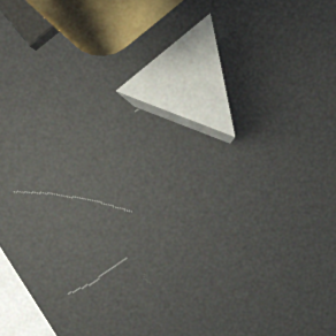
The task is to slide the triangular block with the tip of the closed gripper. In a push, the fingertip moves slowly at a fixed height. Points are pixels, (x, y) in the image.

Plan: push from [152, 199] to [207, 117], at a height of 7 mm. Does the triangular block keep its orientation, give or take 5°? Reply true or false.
false
